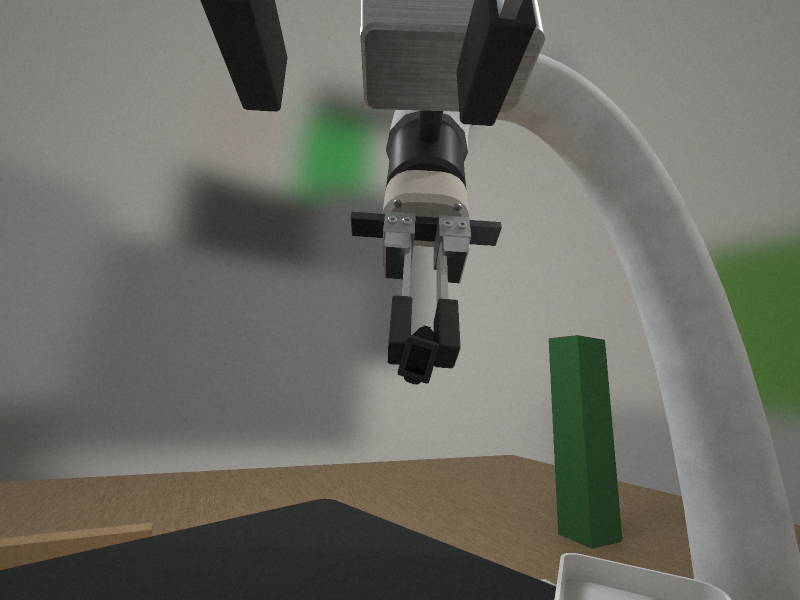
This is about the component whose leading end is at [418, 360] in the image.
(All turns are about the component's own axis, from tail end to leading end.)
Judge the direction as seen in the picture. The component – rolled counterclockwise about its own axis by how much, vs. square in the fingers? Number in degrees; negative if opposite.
-12
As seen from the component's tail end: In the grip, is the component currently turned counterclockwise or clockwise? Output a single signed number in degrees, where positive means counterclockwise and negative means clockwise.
12
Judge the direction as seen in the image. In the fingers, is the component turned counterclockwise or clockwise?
Clockwise
